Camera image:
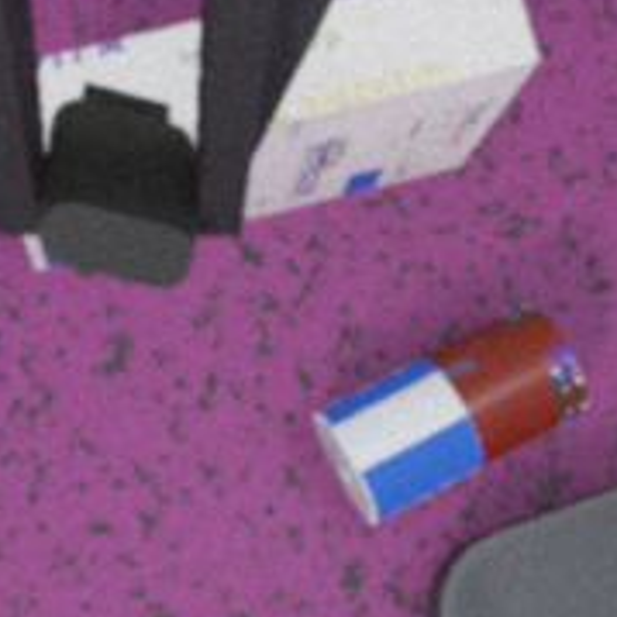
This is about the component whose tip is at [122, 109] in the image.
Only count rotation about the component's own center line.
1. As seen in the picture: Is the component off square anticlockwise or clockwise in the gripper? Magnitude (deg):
16° clockwise

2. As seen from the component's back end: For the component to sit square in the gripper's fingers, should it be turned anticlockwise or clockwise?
Anticlockwise

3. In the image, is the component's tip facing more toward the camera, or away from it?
Away

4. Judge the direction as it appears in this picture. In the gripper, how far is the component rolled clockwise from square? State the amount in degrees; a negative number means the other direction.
+16
